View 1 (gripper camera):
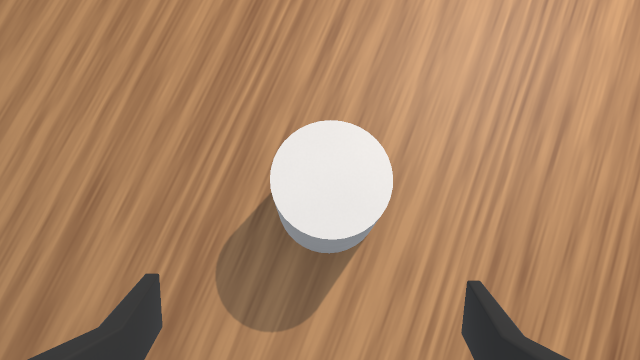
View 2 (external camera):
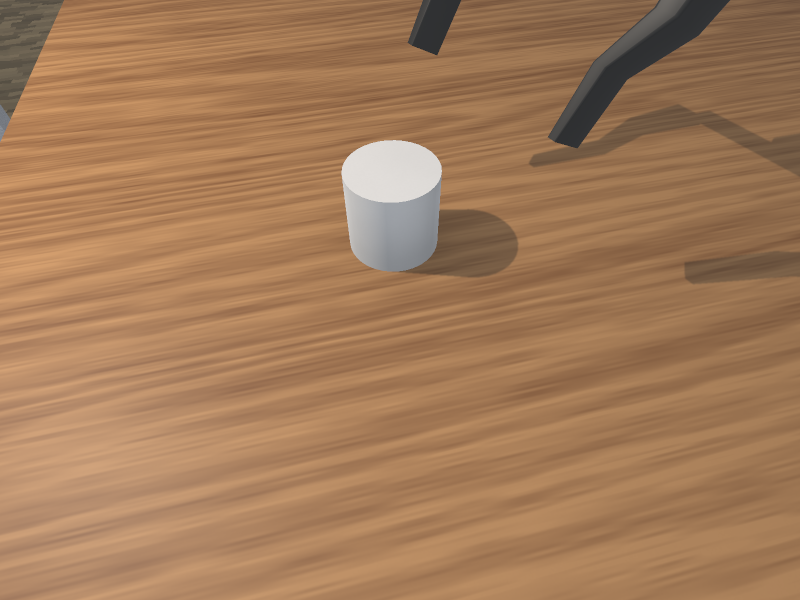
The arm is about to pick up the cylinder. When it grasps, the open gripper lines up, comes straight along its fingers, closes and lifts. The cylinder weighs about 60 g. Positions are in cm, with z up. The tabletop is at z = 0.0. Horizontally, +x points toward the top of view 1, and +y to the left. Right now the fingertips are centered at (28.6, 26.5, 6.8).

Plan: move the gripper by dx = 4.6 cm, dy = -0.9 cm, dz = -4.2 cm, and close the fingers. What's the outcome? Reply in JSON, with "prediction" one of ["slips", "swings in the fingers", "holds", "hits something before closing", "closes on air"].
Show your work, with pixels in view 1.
Open fingertips: (223, 183) and (446, 188)
Their height above the table: 2.6 cm
Way in: clear.
The fingers overlap it by 2.5 cm from their tips.
Width at the pads: 4.4 cm
Once gripped, the pads press on it head-on.
Weight: about 60 g
Center of mass: (329, 191)
The pads can hold that.
Answer: {"prediction": "holds"}

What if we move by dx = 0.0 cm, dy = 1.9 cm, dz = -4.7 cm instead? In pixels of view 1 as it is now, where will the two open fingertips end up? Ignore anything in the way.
(147, 303) and (379, 308)

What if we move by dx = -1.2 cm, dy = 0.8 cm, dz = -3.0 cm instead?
(160, 339) and (419, 345)

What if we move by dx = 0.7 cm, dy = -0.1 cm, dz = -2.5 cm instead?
(185, 280) and (444, 286)

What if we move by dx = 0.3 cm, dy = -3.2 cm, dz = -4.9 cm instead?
(281, 296) and (508, 301)
